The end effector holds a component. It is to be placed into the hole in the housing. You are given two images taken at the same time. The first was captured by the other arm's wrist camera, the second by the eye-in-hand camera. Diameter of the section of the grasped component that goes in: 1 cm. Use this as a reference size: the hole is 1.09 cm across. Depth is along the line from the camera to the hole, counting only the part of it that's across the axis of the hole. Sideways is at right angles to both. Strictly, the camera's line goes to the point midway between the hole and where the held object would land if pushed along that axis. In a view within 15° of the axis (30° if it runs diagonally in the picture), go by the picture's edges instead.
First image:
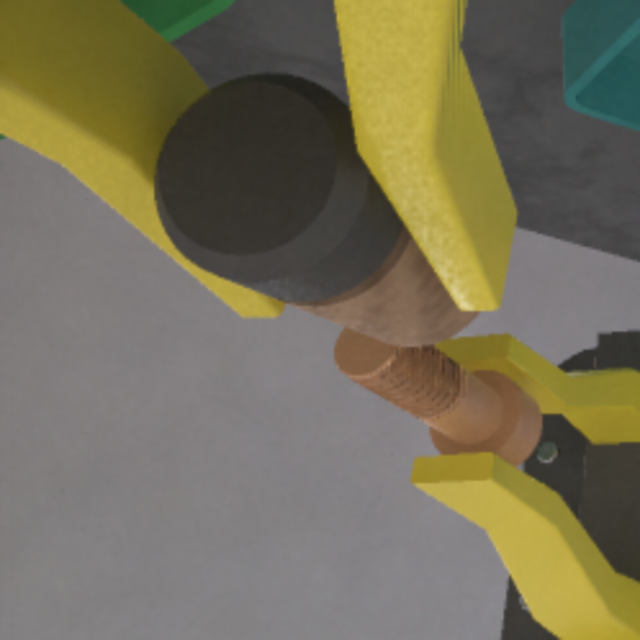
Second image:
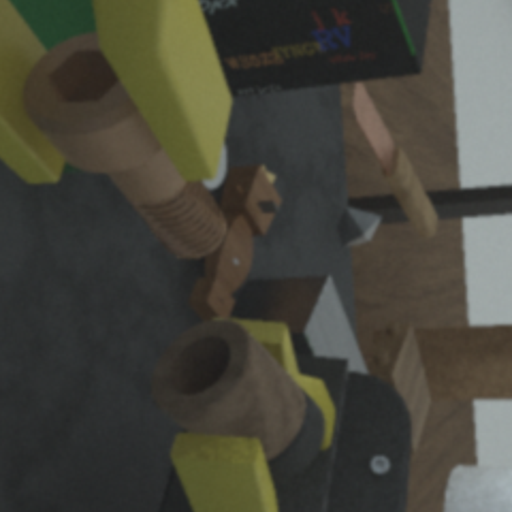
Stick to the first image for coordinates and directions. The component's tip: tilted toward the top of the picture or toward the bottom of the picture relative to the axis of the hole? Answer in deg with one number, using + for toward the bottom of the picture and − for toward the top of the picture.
-9

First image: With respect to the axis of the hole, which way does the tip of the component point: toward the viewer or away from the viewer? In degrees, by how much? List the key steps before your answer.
Tip at (366, 343)
30 mm back along its center line: (487, 423)
If it were straight, that would be at (463, 379)
The difference has a component of 45.8 px toward the viewer
At about 6.03 px/mm, that's 45.8 / 6.03 = 7.6 mm
Its tail end leans asin(7.6 / 30) = 15° that way, so its tip points away from the viewer
Answer: 15° away

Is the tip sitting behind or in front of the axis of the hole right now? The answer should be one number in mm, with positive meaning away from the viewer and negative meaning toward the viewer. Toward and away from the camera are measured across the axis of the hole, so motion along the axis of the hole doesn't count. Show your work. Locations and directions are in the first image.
The first image: tip at (366, 343), hole at (418, 269)
The second image: tip at (195, 232), hole at (199, 364)
Let g be the gap along the axis, d the offset away from the first image's camera, and s the offset downward in the first image
s ≈ 10.7 mm
In the first image it looks -0.4 mm out along the axis: 0.49 g - 0.87 d + 0.08 s = -0.4
In the second image it looks 14.7 mm out along the axis: 0.73 g + 0.62 d - 0.28 s = 14.7
Solving: g = 15.6 mm, d = 10.2 mm
Answer: 10.2
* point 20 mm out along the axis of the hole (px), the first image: (487, 310)
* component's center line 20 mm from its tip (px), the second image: (139, 152)
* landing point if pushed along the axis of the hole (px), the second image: (246, 289)
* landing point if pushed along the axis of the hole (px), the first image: (293, 316)

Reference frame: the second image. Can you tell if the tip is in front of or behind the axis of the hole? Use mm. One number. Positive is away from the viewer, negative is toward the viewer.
5.9

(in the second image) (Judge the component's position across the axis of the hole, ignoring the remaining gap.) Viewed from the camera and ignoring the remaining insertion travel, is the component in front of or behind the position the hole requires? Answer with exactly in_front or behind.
behind

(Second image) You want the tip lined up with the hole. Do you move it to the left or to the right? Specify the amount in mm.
13.6 mm left

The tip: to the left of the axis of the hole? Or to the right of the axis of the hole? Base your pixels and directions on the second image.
right
